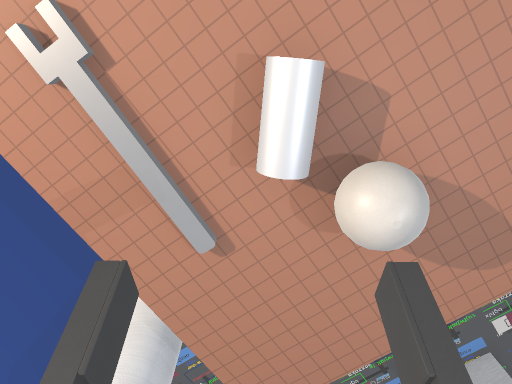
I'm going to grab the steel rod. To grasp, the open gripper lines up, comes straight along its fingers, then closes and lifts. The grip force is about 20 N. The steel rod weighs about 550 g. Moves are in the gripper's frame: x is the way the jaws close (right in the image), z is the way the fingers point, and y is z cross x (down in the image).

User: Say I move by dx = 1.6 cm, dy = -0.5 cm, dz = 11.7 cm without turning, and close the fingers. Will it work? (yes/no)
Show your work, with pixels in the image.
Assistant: Open fingertips: (213, 109) and (356, 110)
Their height above the table: 3.2 cm
Way in: clear.
The fingers overlap it by 0.7 cm from their tips.
They meet a corner or a slope.
That's too steep for friction to hold.
Answer: no
